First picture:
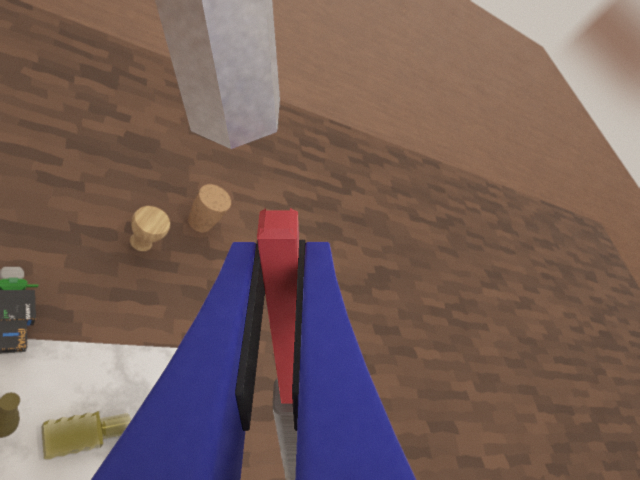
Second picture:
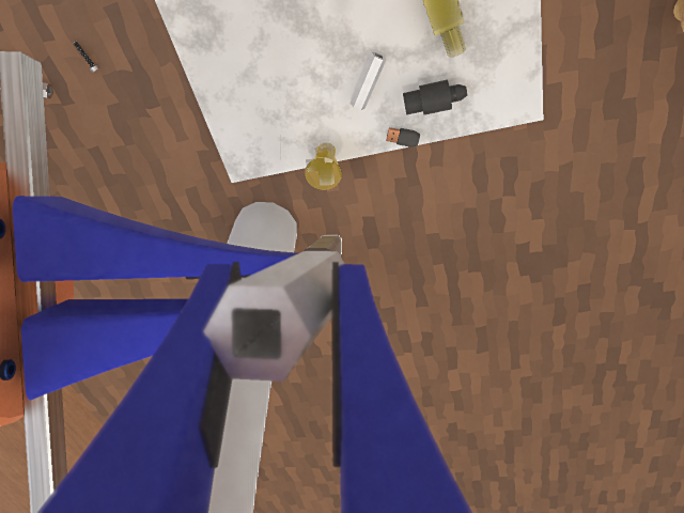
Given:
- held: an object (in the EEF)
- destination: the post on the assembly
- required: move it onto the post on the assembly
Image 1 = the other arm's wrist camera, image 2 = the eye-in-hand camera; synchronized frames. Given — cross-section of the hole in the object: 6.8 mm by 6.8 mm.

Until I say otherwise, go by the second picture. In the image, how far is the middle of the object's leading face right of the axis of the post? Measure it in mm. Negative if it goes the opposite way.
9

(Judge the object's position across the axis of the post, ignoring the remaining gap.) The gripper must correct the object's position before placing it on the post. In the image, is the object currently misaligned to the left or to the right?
To the right

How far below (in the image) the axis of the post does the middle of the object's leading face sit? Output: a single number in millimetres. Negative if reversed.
-6

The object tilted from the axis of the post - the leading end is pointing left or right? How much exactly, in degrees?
5° right

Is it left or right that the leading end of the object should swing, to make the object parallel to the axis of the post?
Left
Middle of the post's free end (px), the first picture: (277, 219)
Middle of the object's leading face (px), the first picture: (237, 116)
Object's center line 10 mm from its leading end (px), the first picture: (227, 58)
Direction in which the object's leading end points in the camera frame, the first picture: [0.00, 0.58, 0.82]
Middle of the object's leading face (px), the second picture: (321, 279)
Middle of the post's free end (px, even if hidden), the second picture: (291, 294)
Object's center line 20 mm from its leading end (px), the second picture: (301, 295)
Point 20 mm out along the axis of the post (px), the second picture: (277, 311)
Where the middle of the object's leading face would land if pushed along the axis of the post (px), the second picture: (326, 271)
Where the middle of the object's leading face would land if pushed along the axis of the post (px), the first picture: (246, 182)

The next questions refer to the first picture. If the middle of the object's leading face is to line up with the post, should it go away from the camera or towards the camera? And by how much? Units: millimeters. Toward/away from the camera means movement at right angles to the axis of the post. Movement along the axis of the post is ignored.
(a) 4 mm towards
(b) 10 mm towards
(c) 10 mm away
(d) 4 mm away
b

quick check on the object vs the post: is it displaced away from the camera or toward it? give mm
away from the camera, 10 mm
